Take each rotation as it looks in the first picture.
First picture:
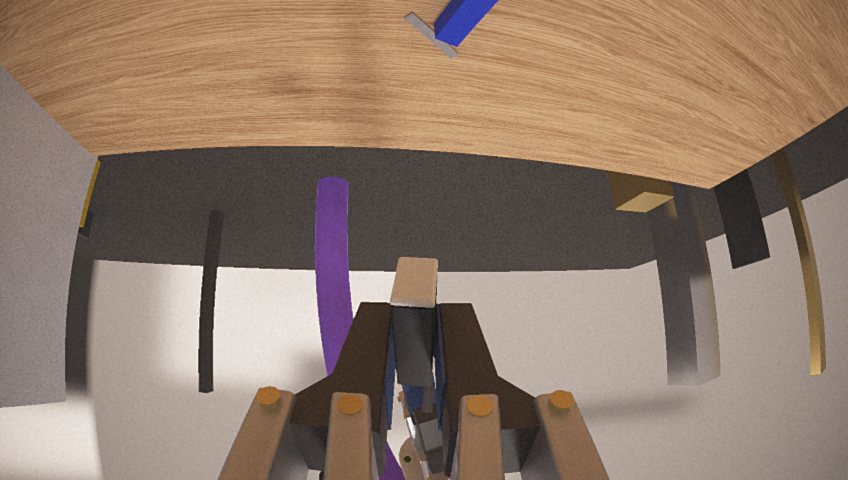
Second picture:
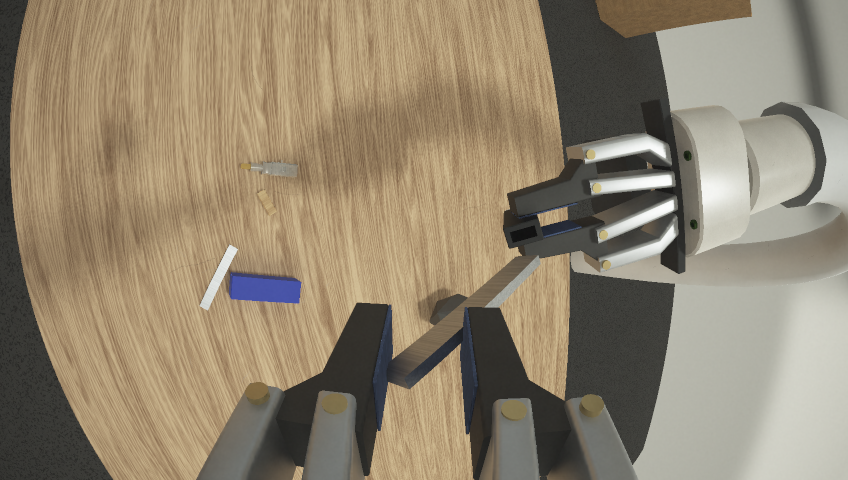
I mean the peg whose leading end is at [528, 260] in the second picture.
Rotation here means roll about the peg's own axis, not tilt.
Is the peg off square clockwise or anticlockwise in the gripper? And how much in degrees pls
Clockwise, 27°

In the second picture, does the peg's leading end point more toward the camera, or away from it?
Away
